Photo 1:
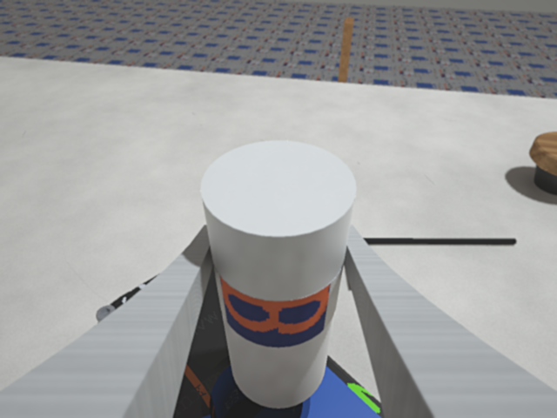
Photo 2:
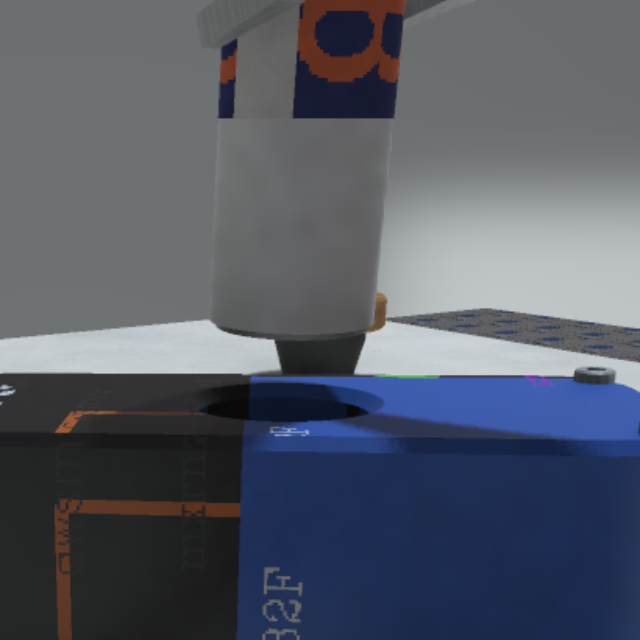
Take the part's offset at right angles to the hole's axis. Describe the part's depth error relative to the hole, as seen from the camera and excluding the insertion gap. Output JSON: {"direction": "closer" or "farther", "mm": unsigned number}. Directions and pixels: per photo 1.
{"direction": "farther", "mm": 4}
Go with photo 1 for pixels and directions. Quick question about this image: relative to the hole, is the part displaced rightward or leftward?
It's displaced rightward.
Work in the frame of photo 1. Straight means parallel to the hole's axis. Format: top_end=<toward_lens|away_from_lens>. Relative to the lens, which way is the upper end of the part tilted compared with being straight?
top_end=toward_lens
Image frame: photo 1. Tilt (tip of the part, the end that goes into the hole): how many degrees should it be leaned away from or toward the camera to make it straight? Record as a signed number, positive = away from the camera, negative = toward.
-2°
